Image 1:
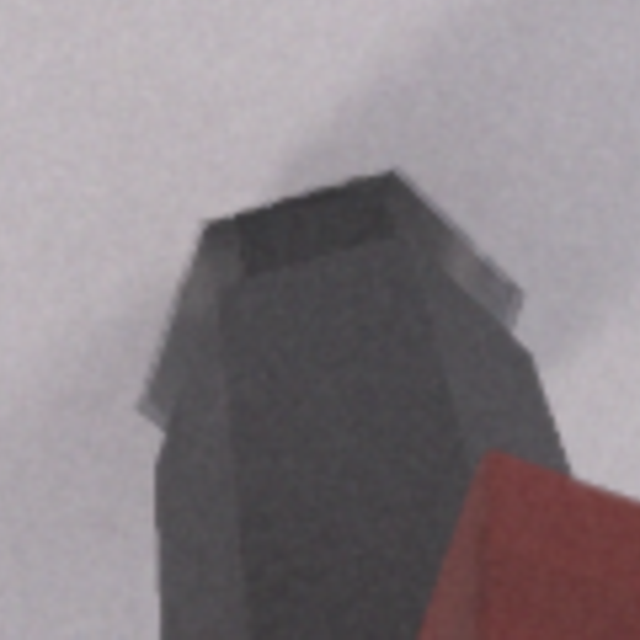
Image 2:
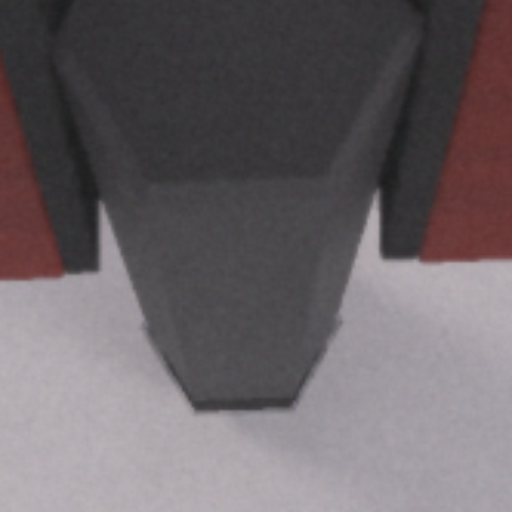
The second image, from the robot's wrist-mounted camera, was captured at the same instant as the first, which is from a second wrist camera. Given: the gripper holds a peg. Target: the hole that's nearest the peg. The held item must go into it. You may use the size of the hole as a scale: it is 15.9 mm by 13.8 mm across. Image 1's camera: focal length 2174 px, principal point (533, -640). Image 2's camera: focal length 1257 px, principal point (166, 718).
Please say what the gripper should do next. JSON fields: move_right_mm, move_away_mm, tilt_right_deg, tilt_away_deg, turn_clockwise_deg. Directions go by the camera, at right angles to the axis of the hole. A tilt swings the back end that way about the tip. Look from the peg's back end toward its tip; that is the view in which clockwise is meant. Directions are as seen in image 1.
{"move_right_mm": 0.0, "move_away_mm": 0.0, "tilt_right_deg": 0, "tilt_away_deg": 0, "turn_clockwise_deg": 0}
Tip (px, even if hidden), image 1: (343, 401)
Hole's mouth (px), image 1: (334, 349)
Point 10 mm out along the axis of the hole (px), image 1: (362, 500)
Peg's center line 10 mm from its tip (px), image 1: (374, 565)
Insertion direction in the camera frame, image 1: [-0.20, -0.12, 0.97]
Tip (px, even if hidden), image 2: (241, 314)
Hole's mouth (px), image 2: (241, 324)
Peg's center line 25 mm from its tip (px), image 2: (239, 218)
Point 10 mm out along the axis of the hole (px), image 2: (240, 294)
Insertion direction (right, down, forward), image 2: [0.06, -0.09, 0.99]
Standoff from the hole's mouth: 3.7 mm
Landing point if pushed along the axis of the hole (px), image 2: (241, 324)
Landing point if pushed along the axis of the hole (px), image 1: (334, 349)
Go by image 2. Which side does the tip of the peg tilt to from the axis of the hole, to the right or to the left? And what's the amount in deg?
0 degrees
